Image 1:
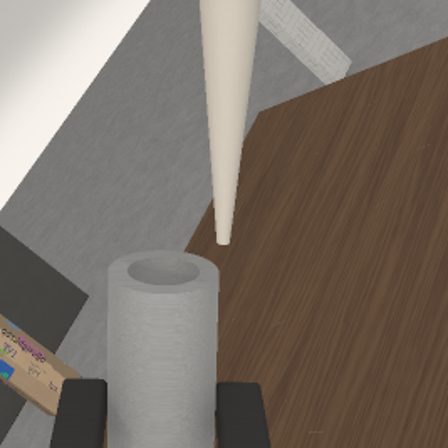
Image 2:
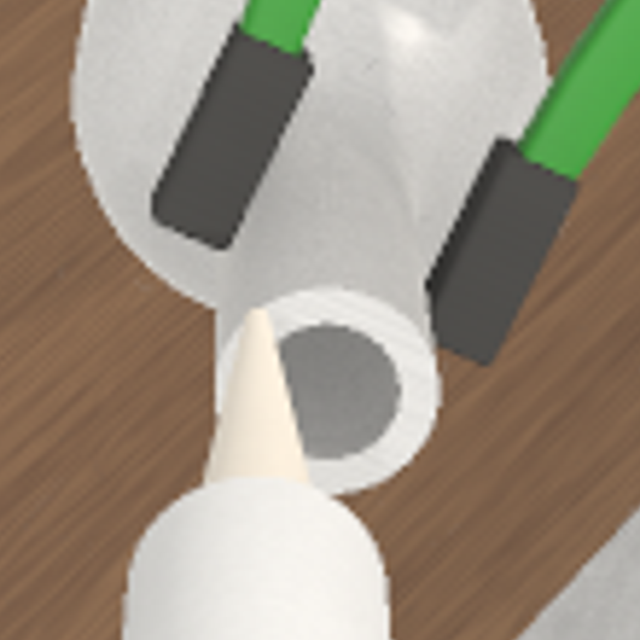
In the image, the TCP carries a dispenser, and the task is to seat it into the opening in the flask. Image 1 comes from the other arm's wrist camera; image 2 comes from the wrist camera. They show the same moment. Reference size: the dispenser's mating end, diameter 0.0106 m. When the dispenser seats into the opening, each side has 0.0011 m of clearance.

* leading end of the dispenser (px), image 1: [223, 242]
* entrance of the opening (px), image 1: [163, 270]
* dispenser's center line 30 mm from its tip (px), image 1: [228, 65]
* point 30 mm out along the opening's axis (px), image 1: [166, 104]
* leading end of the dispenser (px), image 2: [257, 320]
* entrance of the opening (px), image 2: [326, 392]
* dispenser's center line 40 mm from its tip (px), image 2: [256, 554]
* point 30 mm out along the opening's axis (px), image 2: [335, 561]
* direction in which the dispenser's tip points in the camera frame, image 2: [0.00, -0.27, 0.96]
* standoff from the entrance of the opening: 8.0 mm
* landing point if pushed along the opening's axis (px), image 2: [257, 282]
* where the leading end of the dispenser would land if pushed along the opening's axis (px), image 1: [221, 287]
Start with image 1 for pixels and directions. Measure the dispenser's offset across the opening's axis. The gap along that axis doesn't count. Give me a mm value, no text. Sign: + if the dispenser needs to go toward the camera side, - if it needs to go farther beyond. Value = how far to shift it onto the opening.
-6.4
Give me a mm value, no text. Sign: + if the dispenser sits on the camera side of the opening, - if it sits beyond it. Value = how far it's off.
6.4
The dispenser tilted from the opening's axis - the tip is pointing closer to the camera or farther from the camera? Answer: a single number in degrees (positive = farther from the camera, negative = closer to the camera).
0.0
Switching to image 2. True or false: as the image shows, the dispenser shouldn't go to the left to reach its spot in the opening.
True
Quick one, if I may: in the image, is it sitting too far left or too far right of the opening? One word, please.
left
